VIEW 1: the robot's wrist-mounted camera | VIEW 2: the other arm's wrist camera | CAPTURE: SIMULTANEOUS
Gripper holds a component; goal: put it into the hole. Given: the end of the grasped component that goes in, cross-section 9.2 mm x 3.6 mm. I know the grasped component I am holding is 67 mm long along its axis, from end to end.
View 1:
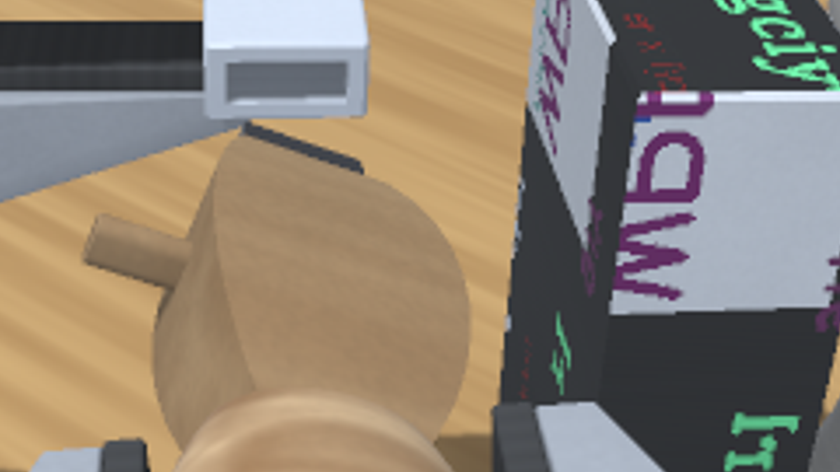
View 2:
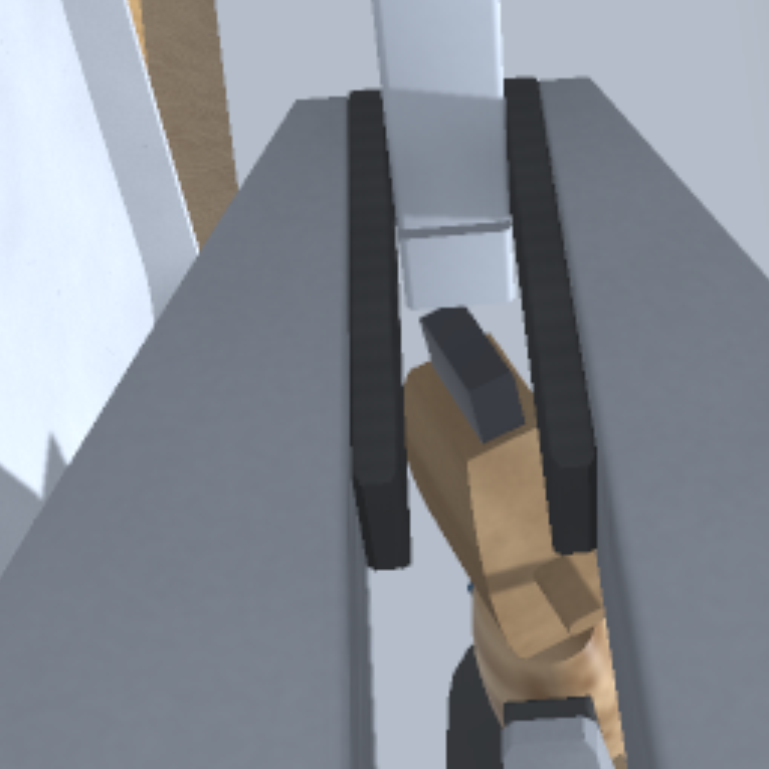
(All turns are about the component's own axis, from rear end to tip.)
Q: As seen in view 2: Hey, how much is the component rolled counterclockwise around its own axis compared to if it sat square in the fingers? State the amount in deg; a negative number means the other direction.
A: +27

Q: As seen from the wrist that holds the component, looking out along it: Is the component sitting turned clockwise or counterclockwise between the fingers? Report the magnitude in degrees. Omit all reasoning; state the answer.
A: 27° clockwise

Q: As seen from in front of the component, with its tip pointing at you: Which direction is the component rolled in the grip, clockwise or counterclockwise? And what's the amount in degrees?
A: 27° counterclockwise
